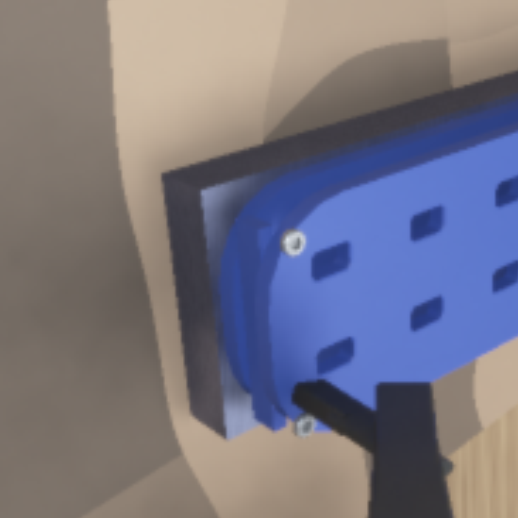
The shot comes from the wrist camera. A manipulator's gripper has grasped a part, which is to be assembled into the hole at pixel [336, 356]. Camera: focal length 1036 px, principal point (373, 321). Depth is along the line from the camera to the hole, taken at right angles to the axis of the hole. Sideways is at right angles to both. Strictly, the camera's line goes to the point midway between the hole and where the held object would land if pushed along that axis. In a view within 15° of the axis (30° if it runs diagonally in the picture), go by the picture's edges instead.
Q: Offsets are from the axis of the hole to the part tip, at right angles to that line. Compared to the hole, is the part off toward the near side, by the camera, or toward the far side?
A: Toward the near side, 2 mm.
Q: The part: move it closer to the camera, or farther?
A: Farther
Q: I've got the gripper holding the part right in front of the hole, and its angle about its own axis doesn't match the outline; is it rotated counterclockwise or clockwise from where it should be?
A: It's rotated 18° clockwise from where it should be.
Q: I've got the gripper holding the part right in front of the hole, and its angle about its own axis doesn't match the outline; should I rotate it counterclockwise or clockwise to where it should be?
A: Rotate it 18° counterclockwise.
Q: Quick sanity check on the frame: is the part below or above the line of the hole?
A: Below
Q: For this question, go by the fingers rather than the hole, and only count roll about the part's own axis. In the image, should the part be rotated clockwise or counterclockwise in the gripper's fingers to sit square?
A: counterclockwise
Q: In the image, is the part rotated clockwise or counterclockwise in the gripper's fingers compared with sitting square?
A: clockwise
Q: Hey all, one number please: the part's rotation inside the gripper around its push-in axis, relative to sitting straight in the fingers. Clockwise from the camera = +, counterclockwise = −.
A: 18°
